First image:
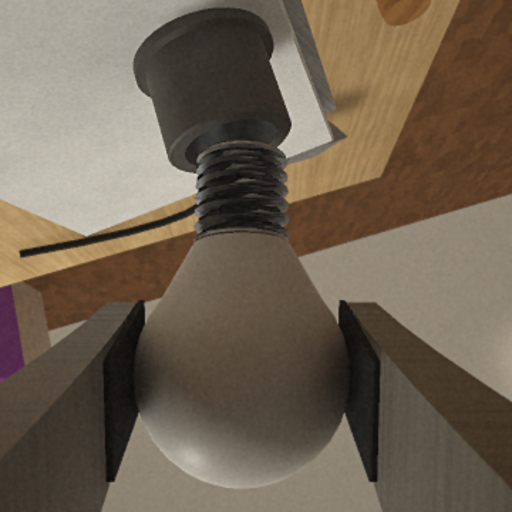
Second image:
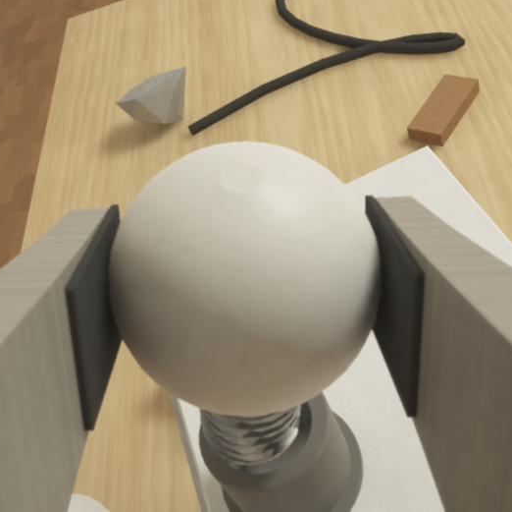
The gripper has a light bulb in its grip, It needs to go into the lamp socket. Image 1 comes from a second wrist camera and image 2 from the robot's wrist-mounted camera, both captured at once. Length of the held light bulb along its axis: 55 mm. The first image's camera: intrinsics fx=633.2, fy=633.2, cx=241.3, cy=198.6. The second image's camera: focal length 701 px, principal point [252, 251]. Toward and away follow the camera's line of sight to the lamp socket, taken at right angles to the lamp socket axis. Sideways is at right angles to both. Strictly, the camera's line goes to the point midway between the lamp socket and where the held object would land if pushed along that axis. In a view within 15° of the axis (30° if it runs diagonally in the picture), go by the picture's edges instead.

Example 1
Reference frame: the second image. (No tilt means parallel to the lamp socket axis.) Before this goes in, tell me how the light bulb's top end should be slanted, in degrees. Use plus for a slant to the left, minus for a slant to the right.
+15°

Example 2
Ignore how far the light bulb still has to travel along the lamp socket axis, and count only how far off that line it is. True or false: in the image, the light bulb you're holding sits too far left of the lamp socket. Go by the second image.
True
